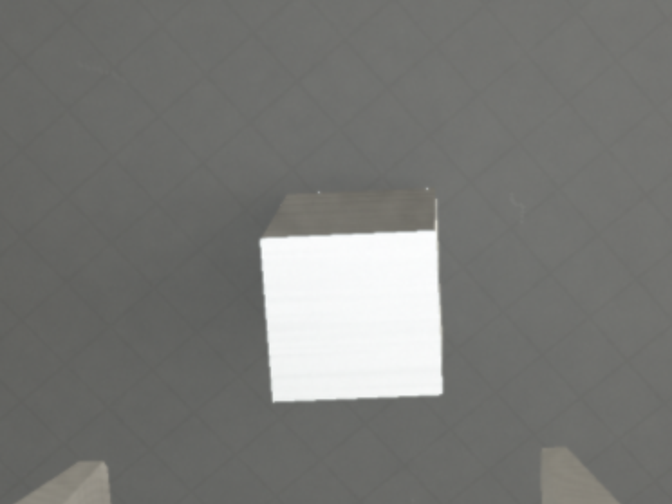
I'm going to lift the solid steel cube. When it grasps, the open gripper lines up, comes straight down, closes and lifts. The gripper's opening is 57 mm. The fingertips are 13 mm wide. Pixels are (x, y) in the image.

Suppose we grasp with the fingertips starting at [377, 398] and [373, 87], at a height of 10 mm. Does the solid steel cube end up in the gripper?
Yes
